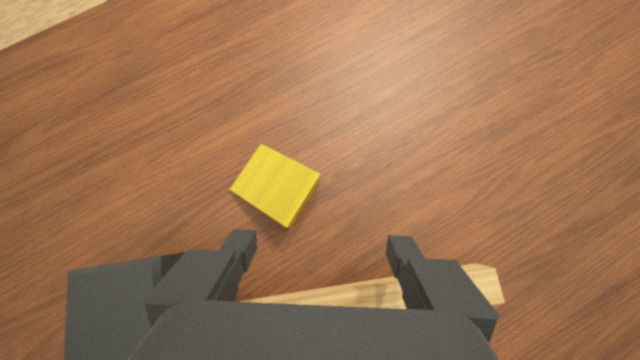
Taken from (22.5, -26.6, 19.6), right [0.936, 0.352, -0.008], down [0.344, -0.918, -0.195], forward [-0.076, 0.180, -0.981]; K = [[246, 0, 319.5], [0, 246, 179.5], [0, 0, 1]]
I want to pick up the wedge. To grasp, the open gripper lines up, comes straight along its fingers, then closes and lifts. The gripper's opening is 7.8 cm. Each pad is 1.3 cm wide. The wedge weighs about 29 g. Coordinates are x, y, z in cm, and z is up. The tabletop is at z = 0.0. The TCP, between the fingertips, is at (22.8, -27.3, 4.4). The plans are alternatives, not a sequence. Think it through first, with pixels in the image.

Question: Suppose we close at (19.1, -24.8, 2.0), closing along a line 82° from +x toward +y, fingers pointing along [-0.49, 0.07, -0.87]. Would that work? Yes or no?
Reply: Open fingertips: (258, 236) and (312, 143)
Their height above the table: 2.0 cm
Way in: clear.
The fingers overlap it by 0.4 cm from their tips.
Width at the pads: 4.4 cm
Once gripped, the pads press on it head-on.
Weight: about 29 g
Center of mass: (281, 188)
The pads can hold that.
Answer: Yes

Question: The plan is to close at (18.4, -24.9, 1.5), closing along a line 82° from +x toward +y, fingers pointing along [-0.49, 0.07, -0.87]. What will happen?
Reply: Open fingertips: (250, 234) and (304, 144)
Their height above the table: 1.5 cm
Way in: clear.
The fingers overlap it by 0.8 cm from their tips.
Width at the pads: 4.4 cm
Once gripped, the pads press on it head-on.
Weight: about 29 g
Center of mass: (281, 188)
The pads can hold that.
Answer: It's held firmly, and lifts cleanly.

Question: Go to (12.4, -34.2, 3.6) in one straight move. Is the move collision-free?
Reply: Path of the gripper's tip: (321, 241) to (124, 287)
Height above the table: 4.4 cm to 3.6 cm
After 3.9 cm, a finger hits the mallet at (160, 276).
Answer: No
